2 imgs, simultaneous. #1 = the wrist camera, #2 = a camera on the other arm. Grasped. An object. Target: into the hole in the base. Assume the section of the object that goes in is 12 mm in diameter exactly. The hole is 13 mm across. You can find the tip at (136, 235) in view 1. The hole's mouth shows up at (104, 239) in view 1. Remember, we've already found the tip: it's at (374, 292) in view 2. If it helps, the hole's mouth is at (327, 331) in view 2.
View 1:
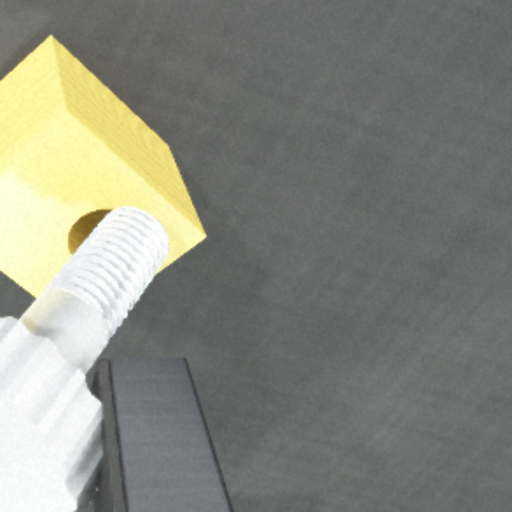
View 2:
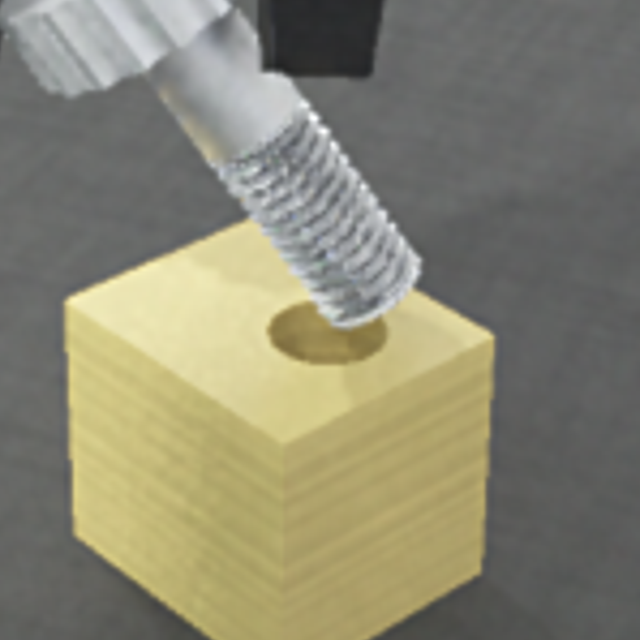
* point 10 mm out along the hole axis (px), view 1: (113, 278)
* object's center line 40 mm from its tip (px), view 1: (11, 399)
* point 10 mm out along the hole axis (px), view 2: (329, 250)
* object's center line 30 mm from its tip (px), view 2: (218, 79)
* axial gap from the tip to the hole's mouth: 3 mm
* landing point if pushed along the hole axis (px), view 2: (374, 317)
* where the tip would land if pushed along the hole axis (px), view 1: (133, 224)
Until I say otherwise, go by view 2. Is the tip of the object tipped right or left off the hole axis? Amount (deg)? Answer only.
right, 33 degrees
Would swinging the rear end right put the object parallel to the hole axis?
yes
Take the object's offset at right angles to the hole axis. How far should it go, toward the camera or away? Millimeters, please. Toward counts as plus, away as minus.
+3 mm
